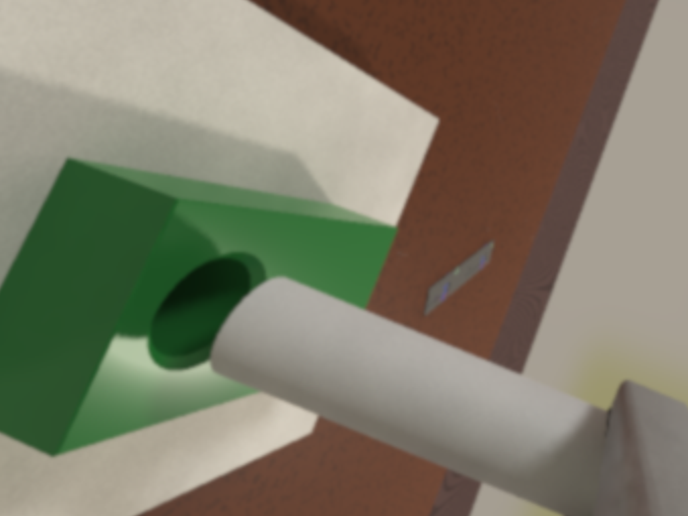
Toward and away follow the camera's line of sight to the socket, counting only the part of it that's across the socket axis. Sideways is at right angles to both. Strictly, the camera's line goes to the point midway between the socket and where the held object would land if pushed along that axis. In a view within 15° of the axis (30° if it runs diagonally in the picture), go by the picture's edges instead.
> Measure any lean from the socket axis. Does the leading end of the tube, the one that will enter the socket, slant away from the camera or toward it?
toward

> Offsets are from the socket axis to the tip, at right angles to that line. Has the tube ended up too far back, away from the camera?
No

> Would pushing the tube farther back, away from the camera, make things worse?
No

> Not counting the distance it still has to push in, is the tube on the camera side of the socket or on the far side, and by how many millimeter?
On the camera side, 1.8 mm.
